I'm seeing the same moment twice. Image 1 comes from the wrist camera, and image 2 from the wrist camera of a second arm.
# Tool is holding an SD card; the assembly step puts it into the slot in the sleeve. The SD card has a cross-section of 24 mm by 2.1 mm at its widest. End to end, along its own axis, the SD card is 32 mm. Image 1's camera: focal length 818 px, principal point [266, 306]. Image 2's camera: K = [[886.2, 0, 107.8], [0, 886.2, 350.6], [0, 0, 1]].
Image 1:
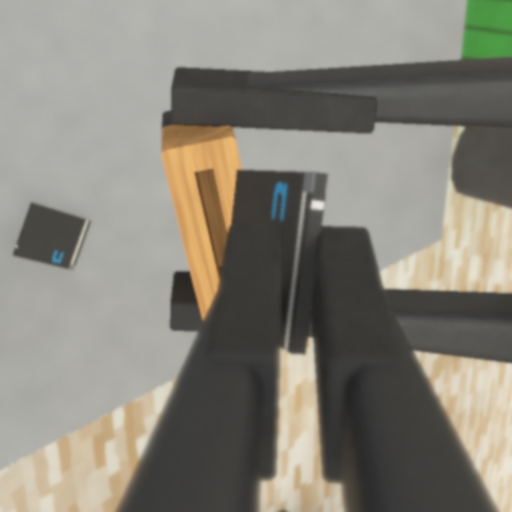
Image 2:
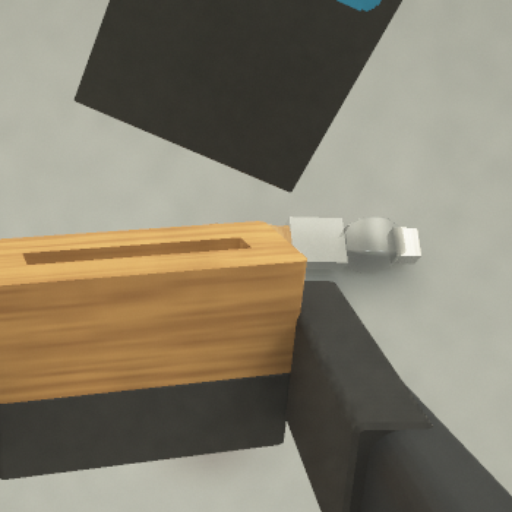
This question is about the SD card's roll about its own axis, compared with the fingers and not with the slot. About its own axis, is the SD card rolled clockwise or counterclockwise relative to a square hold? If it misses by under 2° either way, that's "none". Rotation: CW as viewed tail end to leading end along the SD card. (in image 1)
Clockwise

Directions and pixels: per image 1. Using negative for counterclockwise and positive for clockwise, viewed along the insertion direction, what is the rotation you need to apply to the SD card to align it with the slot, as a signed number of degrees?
-21.4°

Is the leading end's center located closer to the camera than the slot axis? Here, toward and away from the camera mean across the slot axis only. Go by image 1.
Yes

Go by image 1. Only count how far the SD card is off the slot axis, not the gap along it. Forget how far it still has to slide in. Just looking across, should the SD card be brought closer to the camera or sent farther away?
farther away

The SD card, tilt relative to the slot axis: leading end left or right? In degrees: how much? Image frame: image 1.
Left, 16.5°

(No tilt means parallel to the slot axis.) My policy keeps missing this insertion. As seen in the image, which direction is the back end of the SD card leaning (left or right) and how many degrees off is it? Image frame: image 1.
Right, 16.5 degrees

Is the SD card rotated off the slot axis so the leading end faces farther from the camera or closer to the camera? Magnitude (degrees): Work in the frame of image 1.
Farther, 16.9°

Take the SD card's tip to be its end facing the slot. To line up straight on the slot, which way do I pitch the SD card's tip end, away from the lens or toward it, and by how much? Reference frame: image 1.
Toward the lens, 16.9°

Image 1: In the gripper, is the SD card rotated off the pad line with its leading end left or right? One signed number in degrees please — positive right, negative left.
-21.0

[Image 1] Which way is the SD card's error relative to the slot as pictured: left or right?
Right

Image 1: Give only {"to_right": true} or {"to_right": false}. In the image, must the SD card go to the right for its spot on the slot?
{"to_right": false}
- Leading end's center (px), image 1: [234, 242]
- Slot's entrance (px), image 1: [218, 235]
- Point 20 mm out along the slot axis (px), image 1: [225, 286]
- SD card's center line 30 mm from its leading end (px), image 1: [304, 263]
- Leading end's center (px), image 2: [184, 143]
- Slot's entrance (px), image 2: [138, 250]
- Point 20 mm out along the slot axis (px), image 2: [144, 63]
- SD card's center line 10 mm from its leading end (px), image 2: [225, 54]
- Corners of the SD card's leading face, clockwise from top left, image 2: [77, 93], [291, 184], [290, 194], [73, 101]
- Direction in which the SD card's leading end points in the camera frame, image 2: [-0.34, 0.70, 0.63]
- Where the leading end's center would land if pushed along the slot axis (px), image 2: [178, 257]
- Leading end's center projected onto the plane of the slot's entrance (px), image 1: [229, 213]

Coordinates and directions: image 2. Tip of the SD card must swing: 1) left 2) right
2

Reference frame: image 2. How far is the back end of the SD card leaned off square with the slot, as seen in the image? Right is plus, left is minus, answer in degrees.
19.8°
